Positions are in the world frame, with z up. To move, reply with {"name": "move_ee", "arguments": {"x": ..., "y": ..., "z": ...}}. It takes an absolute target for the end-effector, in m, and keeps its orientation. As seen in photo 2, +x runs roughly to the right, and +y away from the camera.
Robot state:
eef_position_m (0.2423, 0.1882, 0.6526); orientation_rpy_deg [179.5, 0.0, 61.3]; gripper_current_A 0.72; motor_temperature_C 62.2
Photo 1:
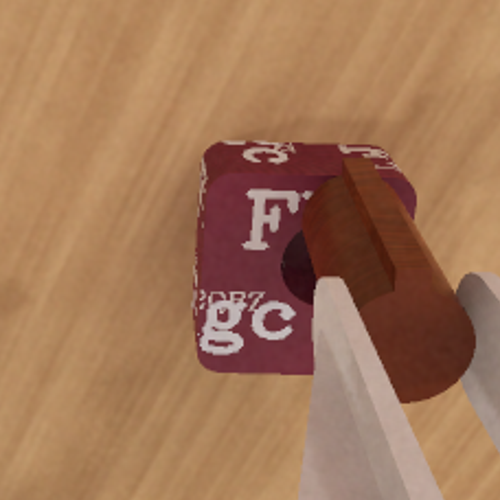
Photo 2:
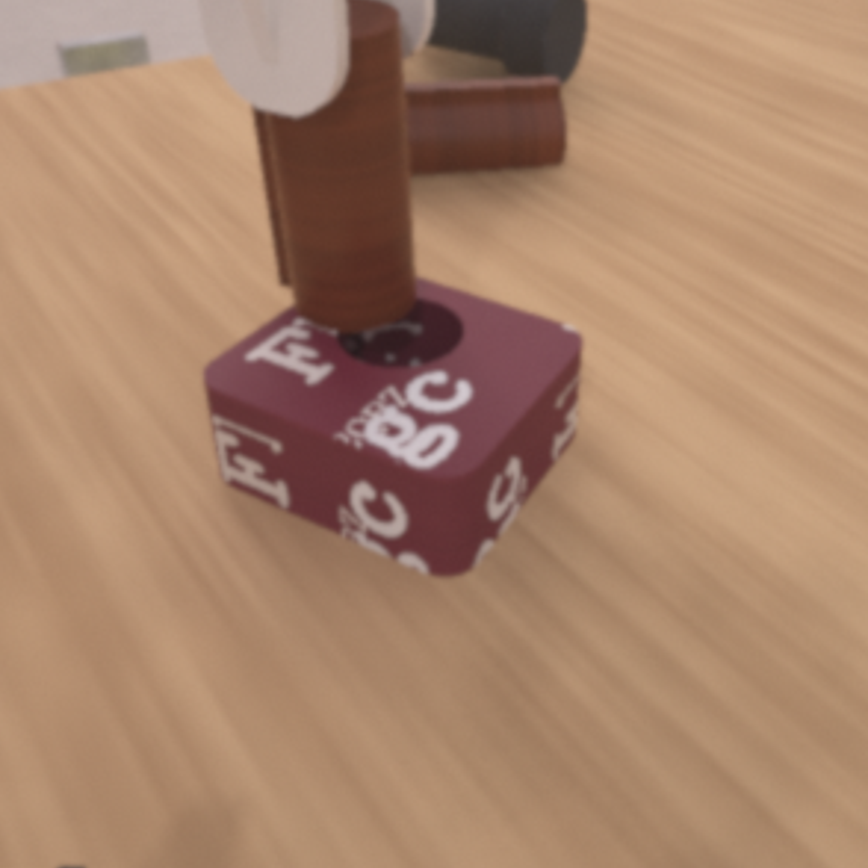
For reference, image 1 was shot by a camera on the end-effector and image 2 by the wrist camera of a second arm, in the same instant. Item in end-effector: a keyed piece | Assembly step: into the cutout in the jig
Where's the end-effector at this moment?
(0.2423, 0.1882, 0.6526)
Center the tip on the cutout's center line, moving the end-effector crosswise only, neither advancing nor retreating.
{"name": "move_ee", "arguments": {"x": 0.2505, "y": 0.1793, "z": 0.6526}}
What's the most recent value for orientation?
[179.5, 0.0, 61.3]
